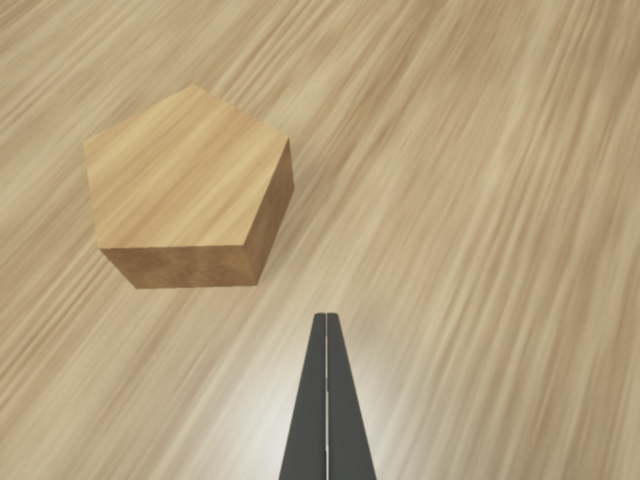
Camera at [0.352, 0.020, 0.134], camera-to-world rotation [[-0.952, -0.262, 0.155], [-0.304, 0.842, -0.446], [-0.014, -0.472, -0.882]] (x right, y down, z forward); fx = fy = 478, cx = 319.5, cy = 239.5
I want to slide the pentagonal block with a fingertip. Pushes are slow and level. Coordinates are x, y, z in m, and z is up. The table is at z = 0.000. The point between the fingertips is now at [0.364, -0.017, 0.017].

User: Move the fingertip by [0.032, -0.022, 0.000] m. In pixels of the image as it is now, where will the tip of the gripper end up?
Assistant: [243, 220]

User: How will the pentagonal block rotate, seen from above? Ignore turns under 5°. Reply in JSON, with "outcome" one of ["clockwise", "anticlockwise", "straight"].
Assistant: {"outcome": "straight"}
